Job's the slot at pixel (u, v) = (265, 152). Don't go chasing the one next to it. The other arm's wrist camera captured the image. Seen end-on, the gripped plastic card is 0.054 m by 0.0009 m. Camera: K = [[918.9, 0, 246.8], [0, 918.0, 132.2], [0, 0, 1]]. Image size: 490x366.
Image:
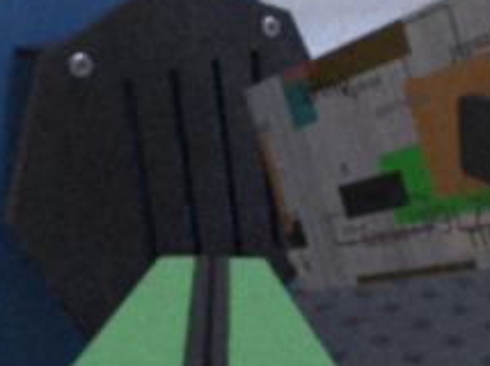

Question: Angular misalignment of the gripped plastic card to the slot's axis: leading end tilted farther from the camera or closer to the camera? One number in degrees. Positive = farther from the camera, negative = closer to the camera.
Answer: 7
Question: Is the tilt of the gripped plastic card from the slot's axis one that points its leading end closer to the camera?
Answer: no
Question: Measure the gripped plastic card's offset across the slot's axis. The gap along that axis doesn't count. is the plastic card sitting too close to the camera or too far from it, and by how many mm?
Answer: too close to the camera, 3 mm
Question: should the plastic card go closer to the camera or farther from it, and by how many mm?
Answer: farther from the camera, 3 mm
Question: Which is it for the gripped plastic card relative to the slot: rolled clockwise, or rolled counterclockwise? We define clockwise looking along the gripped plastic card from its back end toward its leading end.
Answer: clockwise
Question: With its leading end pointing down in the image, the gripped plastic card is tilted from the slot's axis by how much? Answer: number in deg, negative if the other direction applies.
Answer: 18
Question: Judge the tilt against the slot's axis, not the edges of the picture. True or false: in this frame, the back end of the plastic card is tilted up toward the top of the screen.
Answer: True
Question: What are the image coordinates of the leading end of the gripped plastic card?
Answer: (274, 189)
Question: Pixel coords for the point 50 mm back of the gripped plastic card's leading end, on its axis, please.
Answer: (406, 151)
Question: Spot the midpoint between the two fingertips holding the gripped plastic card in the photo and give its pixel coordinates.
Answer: (470, 130)
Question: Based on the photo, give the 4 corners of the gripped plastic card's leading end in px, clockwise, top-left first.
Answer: (245, 95), (248, 95), (304, 285), (301, 286)
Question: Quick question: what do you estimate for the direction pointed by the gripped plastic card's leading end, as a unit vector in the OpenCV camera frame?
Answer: [-0.54, 0.22, 0.81]
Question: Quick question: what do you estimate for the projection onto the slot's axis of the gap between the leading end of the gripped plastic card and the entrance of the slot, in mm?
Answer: 12 mm
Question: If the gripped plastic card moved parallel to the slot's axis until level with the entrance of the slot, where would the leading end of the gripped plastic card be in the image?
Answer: (248, 182)
